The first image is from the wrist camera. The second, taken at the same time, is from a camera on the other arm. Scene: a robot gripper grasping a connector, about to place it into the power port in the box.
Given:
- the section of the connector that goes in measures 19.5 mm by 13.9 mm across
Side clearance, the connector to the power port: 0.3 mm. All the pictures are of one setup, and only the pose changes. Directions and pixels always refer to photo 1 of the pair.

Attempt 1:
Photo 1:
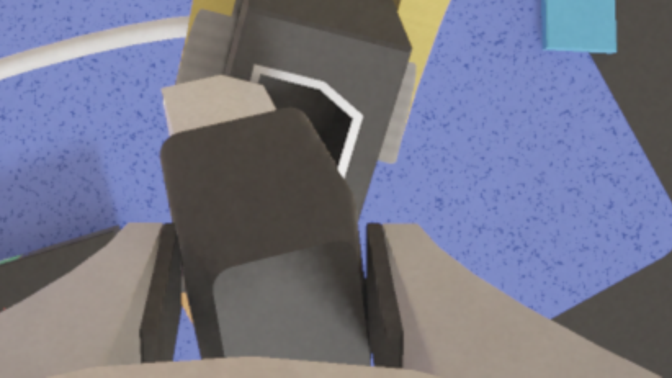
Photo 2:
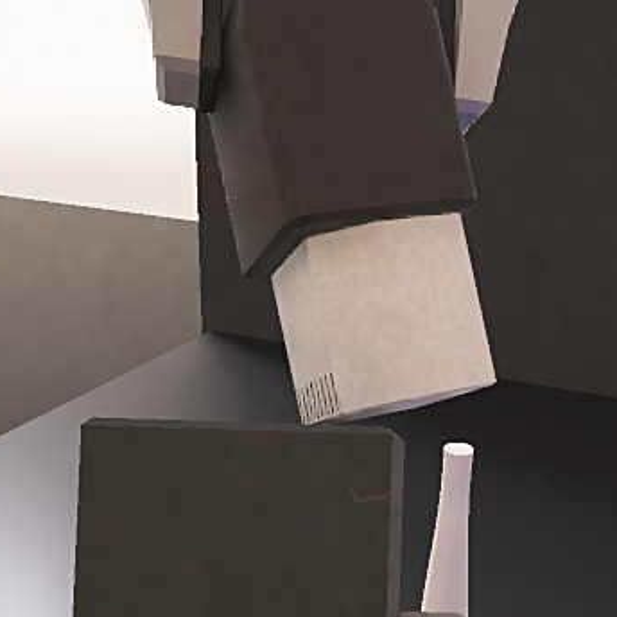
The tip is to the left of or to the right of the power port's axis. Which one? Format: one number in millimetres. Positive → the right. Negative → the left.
-10

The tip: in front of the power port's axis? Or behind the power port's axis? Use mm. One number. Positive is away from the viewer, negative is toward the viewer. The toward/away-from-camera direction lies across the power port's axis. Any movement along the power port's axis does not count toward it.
-2

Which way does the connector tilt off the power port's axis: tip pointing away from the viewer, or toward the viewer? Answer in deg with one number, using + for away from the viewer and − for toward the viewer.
-2

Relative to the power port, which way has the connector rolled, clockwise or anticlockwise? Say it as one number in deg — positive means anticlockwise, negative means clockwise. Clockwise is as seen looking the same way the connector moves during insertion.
23
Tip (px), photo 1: (221, 139)
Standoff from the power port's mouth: 2 mm

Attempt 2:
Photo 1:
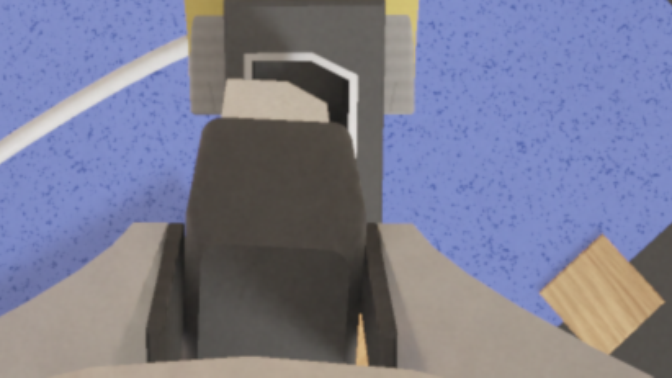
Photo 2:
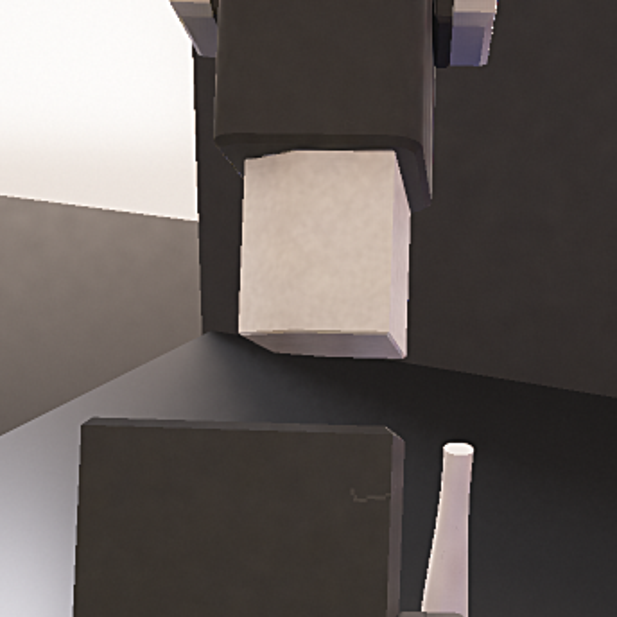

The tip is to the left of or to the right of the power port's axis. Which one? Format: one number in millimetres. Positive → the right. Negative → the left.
-4

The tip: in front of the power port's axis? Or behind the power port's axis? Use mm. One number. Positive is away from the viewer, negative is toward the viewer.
0

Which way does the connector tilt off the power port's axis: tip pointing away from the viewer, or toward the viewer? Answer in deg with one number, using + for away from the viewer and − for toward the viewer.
0

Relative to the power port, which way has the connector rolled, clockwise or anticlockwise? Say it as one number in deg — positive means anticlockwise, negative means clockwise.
-3
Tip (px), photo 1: (274, 145)
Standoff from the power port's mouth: 8 mm

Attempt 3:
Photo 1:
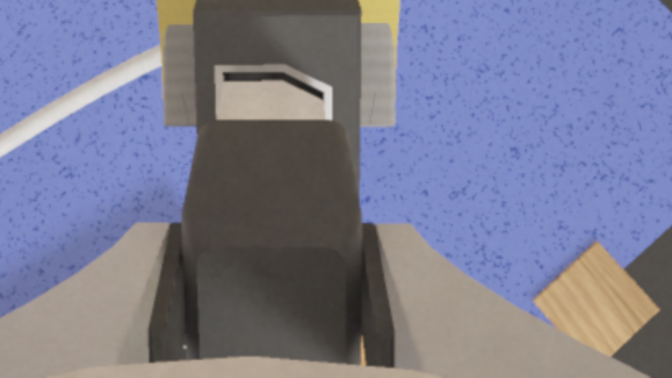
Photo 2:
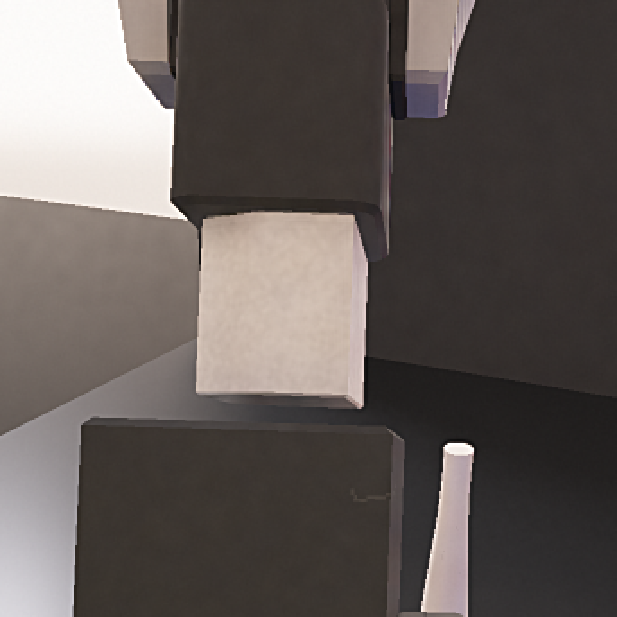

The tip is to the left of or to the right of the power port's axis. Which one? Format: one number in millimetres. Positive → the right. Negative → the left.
0

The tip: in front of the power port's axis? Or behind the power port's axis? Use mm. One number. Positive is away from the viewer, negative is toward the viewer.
0

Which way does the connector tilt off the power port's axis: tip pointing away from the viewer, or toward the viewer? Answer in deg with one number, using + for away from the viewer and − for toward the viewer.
0

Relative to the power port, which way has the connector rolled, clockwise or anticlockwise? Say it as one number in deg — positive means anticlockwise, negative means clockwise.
0
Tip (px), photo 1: (274, 145)
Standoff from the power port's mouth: 3 mm

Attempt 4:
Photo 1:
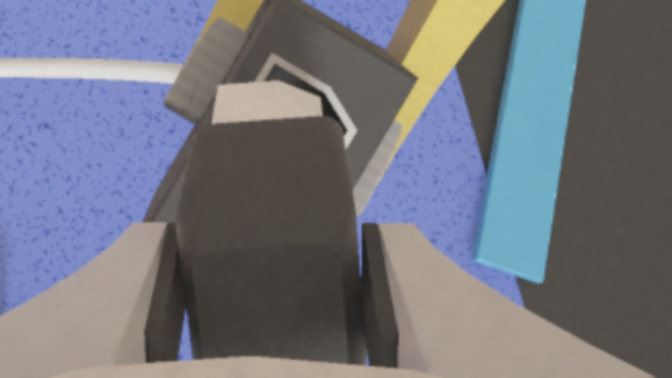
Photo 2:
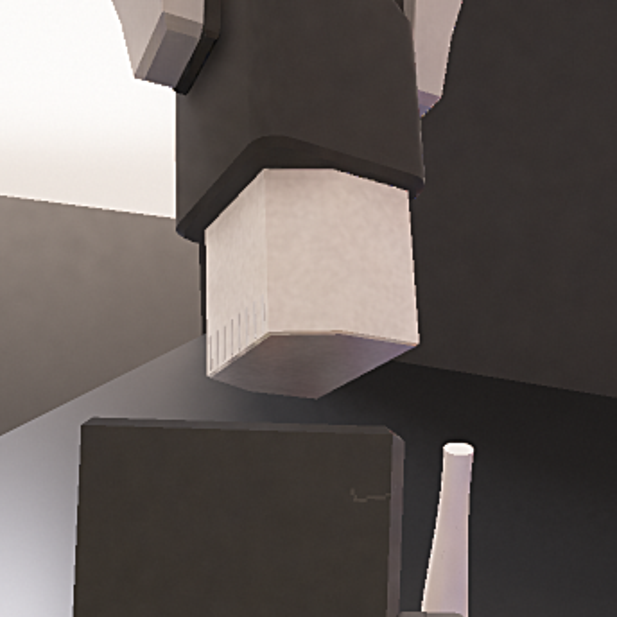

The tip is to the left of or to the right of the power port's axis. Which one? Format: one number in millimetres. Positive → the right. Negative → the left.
-1

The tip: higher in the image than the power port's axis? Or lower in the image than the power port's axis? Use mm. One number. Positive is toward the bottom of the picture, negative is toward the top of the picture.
-1

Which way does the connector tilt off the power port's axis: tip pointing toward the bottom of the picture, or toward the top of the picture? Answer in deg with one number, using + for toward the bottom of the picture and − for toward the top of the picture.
-13

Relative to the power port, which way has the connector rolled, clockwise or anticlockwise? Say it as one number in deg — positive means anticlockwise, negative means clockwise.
36
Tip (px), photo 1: (274, 145)
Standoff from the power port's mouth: 6 mm

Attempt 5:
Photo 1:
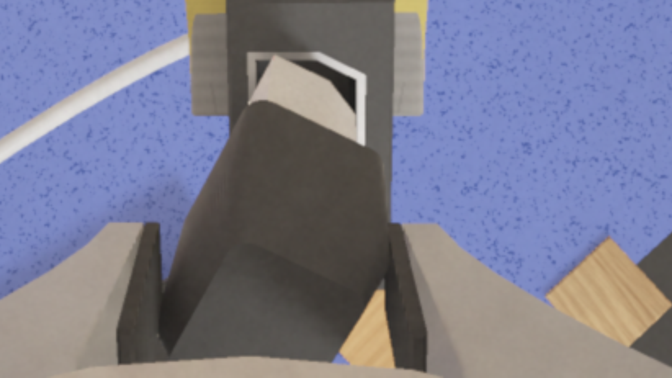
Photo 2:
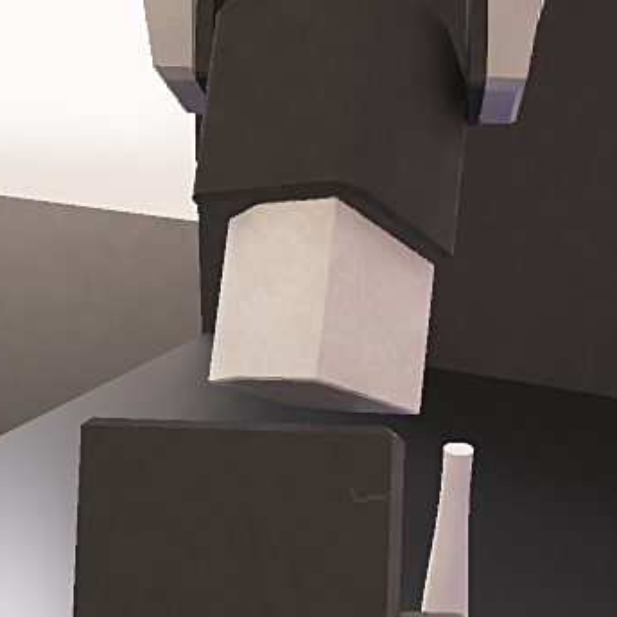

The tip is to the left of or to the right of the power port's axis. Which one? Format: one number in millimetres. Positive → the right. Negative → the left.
-3

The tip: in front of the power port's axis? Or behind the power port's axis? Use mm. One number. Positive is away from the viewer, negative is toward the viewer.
-1

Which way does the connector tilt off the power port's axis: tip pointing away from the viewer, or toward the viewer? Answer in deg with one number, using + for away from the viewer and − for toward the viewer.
-4

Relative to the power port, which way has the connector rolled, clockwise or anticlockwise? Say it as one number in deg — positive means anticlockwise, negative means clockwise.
-27
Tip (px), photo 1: (288, 131)
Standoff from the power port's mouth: 3 mm

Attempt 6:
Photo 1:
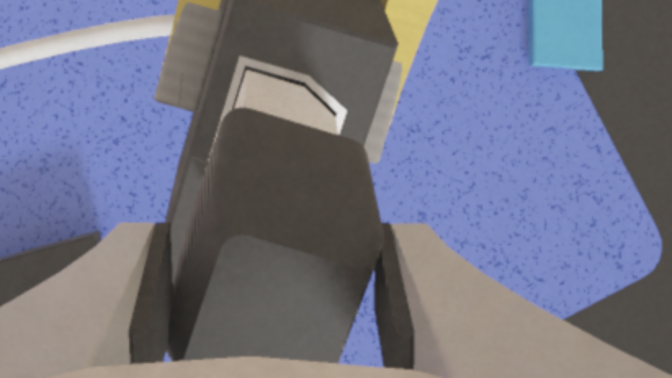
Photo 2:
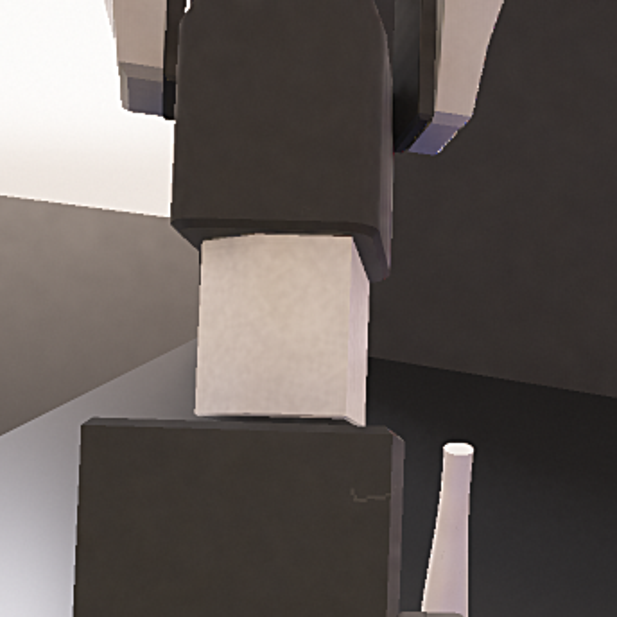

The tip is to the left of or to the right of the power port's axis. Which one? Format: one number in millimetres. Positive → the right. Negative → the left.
0

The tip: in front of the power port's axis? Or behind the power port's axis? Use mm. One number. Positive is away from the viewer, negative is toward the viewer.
0

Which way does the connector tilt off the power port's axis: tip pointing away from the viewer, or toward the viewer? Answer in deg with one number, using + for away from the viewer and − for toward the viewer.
-1

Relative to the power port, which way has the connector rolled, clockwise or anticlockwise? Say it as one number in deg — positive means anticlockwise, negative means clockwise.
-1
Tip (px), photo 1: (273, 145)
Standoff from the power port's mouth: 1 mm
